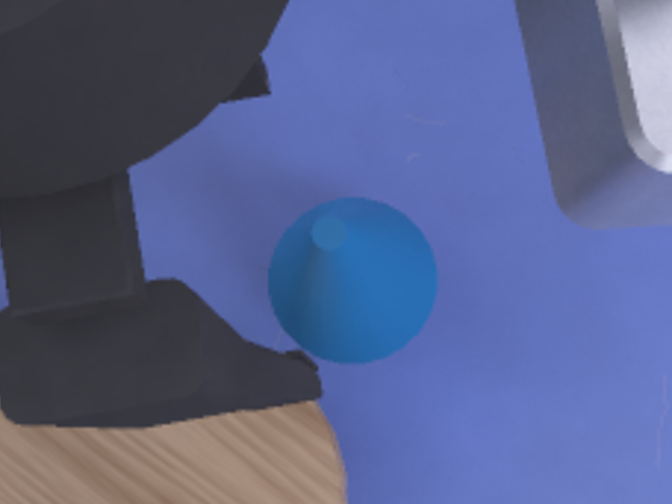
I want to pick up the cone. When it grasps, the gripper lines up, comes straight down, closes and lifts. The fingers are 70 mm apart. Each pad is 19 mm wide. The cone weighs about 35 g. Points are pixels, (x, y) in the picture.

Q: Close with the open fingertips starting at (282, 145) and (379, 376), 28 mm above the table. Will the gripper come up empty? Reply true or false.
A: false
